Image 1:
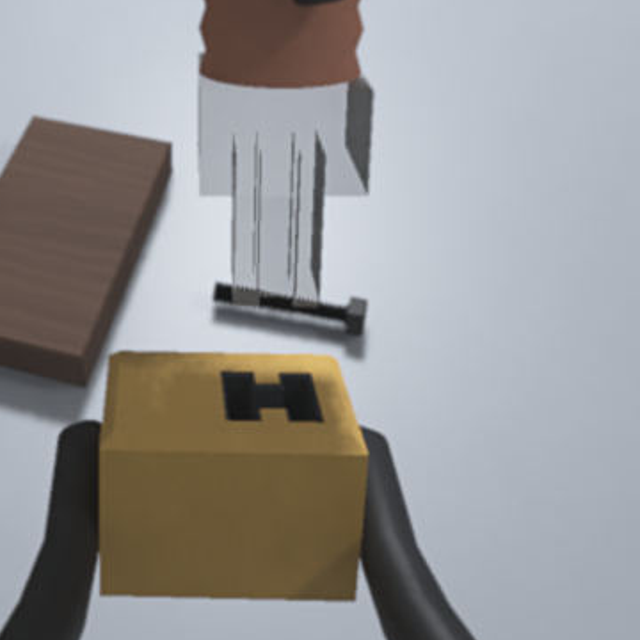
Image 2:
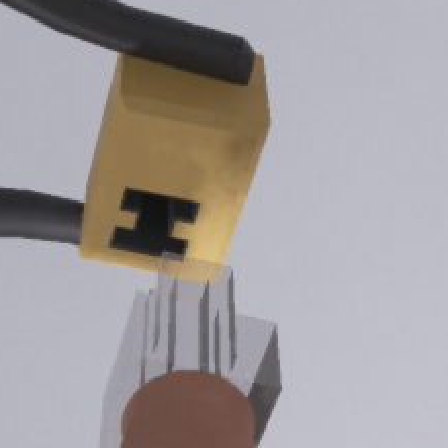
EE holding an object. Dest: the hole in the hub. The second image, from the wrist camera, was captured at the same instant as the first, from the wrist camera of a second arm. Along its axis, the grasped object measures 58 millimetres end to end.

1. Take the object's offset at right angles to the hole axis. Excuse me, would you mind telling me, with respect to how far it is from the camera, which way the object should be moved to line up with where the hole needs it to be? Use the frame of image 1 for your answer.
Nearer the camera

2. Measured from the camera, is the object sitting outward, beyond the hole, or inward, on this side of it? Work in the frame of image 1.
Outward
